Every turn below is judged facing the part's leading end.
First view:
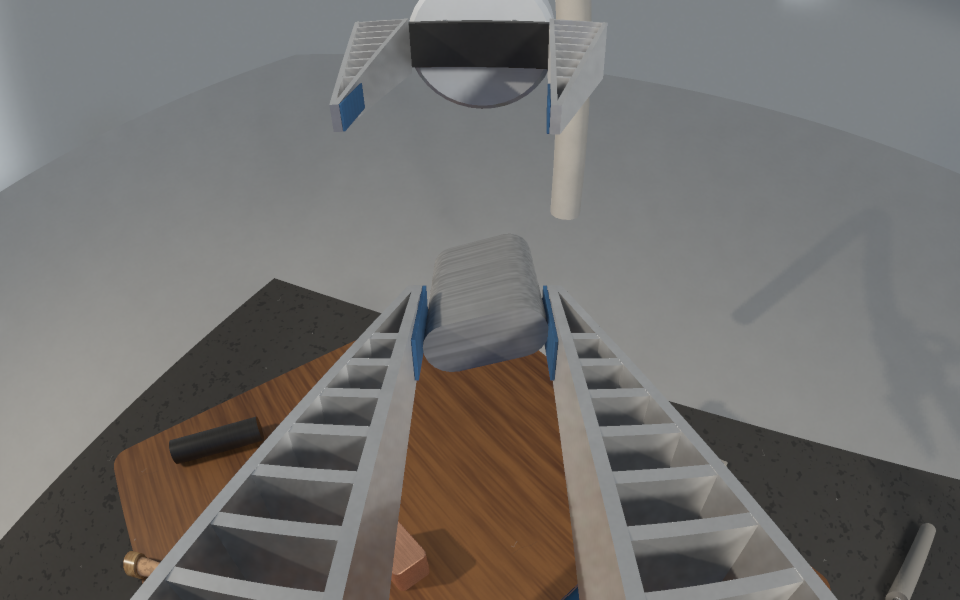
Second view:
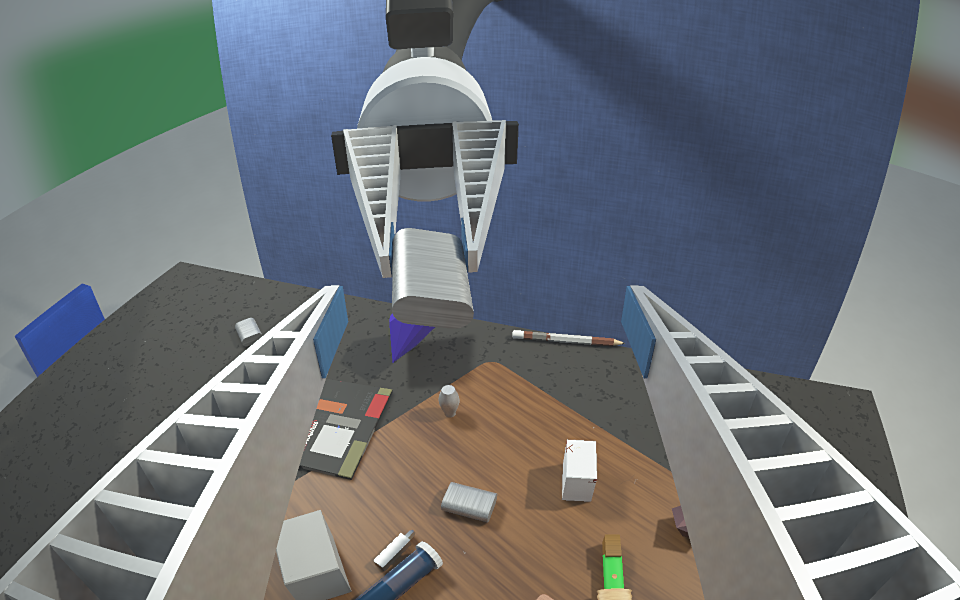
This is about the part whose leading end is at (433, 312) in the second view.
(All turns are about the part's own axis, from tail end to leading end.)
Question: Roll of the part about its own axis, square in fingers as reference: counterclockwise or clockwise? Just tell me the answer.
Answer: Clockwise
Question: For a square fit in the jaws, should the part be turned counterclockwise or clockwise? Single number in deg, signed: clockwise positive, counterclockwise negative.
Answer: -15
